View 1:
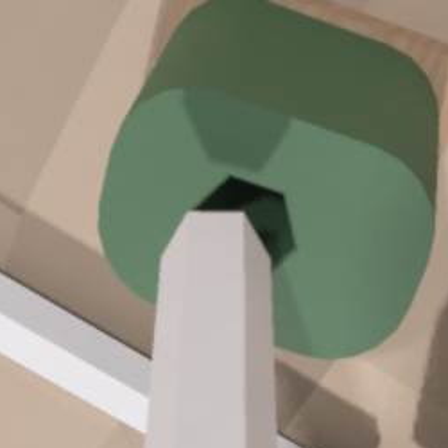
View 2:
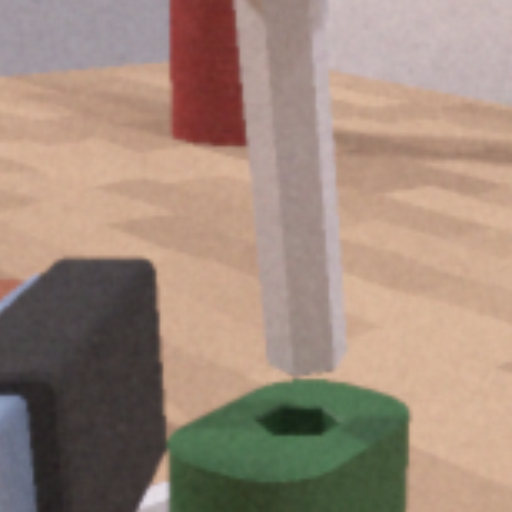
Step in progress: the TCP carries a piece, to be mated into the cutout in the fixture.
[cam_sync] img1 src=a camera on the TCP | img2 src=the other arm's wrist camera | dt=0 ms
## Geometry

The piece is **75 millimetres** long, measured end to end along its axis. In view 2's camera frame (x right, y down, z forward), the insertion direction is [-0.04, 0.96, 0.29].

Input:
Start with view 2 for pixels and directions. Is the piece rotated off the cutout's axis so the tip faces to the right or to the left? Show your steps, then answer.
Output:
Tip at (307, 360)
50 mm back along its center line: (282, 32)
If it were straight, that would be at (312, 25)
The difference has a component of 30.2 px to the left
At about 7.27 px/mm, that's 30.2 / 7.27 = 4.2 mm
Its back end leans asin(4.2 / 50) = 5° that way, so its tip points to the right
Answer: right
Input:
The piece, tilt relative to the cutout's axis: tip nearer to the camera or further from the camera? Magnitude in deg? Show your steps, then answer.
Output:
If it were straight, the piece would be seen about 70° from end-on
It's seen about 64° from end-on
Its back end leans 70 - 64 = 6° nearer to the camera, so its tip points further from the camera
Answer: further, 6°
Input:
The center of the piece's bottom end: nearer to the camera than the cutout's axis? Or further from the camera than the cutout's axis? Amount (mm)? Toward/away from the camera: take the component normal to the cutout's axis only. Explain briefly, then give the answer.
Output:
View 2: tip at (307, 360), cutout at (298, 419)
View 1: tip at (215, 256), cutout at (243, 230)
Let g be the gap along the axis, d the offset away from view 2's camera, and s the offset to the right in view 2
s ≈ 1.2 mm
In view 2 it looks 9.0 mm out along the axis: 0.92 g + 0.39 d = 9.0
In view 1 it looks -2.1 mm across the axis (right is positive): -0.82 d - 0.57 s = -2.1
Solving: g = 9.1 mm, d = 1.7 mm
Answer: further, 1.7 mm
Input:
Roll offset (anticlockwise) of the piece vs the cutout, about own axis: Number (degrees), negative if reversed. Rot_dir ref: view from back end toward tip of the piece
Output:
15
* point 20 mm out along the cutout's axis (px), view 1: (219, 306)
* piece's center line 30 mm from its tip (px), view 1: (212, 402)
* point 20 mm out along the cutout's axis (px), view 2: (300, 294)
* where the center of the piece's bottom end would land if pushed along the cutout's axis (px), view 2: (306, 415)
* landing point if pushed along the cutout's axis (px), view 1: (226, 224)
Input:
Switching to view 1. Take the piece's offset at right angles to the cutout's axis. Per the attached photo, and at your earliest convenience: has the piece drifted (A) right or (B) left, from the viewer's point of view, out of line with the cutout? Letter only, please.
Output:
B
